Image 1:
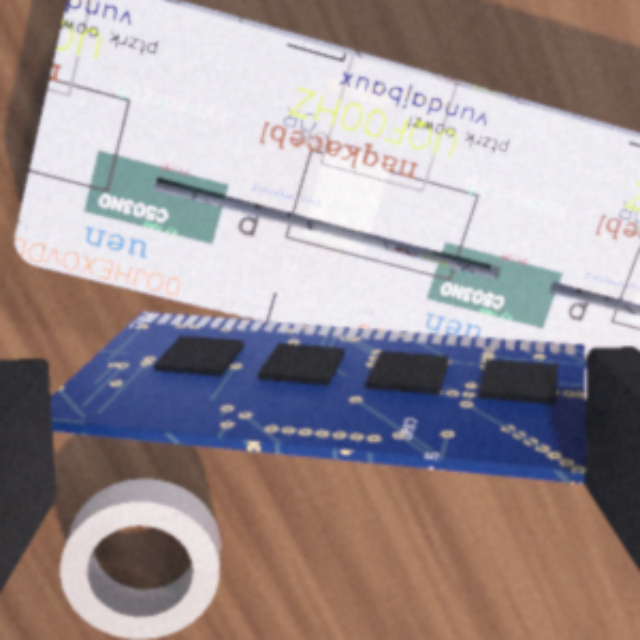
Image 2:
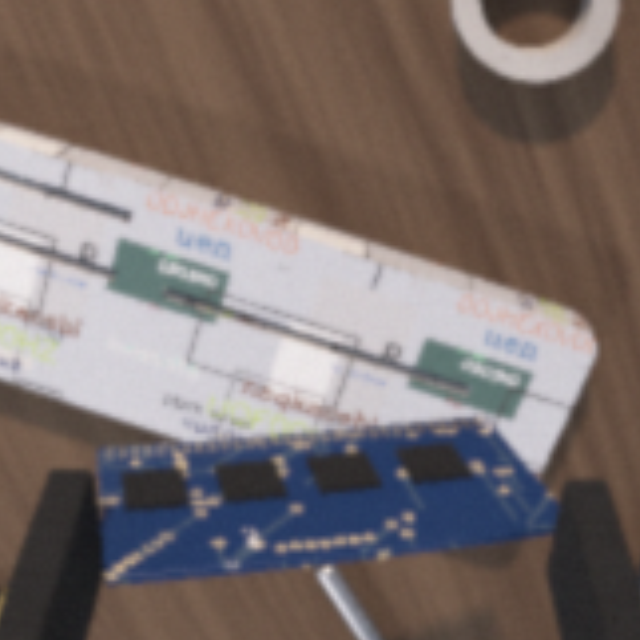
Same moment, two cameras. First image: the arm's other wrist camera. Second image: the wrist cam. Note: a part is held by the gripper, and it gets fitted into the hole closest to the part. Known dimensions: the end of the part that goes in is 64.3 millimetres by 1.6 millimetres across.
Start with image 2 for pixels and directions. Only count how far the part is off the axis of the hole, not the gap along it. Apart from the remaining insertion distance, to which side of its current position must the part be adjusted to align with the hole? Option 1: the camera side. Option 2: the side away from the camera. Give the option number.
2
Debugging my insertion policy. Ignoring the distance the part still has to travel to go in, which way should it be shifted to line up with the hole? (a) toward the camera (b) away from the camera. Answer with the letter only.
b
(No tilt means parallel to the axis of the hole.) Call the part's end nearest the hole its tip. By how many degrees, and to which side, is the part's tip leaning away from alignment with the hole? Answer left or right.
16 degrees, left
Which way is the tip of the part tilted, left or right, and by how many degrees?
Left, 16 degrees
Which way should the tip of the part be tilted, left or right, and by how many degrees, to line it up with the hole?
Right, 16 degrees
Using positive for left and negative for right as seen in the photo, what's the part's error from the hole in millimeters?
+0.7 mm
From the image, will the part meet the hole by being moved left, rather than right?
No
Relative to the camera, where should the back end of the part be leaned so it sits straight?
Away from the camera
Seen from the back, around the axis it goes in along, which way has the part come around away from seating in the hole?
Counterclockwise
